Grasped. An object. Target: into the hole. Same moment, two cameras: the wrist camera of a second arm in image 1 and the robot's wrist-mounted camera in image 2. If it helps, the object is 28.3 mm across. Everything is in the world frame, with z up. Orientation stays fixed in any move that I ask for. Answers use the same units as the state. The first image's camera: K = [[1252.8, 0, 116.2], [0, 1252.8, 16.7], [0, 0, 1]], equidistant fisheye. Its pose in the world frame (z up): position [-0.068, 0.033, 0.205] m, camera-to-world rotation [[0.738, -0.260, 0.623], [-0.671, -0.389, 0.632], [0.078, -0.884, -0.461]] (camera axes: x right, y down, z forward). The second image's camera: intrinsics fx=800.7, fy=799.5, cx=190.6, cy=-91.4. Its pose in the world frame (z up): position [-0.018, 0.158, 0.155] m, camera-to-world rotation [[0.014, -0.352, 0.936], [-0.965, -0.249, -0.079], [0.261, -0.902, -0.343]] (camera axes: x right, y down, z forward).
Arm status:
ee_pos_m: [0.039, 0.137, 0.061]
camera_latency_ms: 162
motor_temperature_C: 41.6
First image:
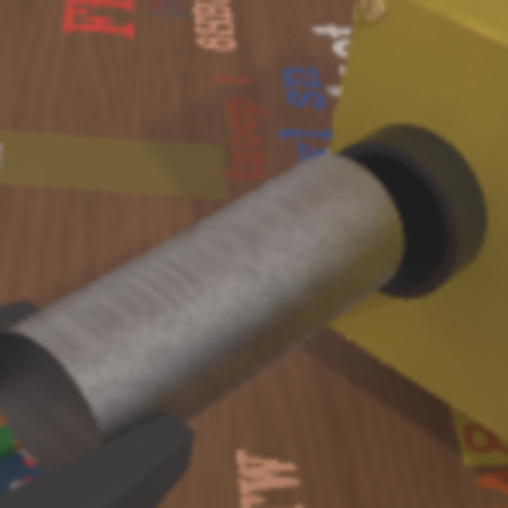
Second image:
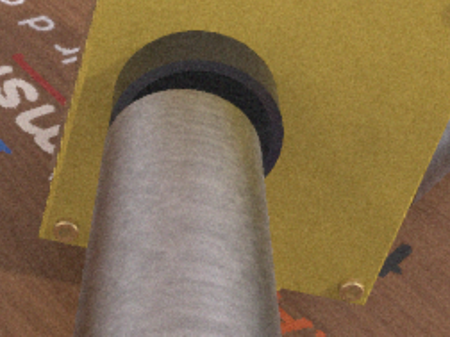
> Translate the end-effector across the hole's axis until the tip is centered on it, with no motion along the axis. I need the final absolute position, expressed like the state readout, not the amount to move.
[0.039, 0.134, 0.058]

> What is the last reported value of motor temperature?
41.6 C
